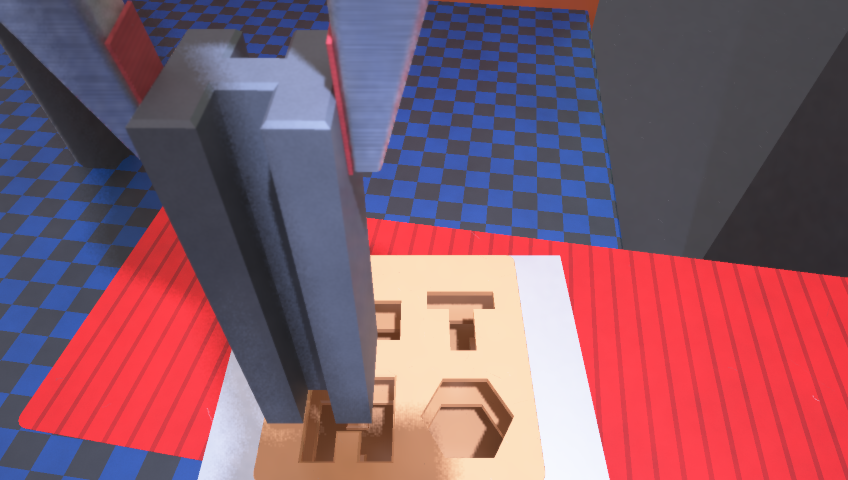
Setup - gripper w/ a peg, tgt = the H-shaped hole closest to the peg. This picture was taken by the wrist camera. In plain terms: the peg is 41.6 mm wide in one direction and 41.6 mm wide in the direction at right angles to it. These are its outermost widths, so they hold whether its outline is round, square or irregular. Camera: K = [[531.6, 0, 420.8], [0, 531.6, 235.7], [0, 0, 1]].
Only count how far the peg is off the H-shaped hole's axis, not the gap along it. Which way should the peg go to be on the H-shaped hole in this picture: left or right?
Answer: right
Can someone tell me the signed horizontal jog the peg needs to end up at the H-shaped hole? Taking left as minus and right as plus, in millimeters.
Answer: +5.7 mm
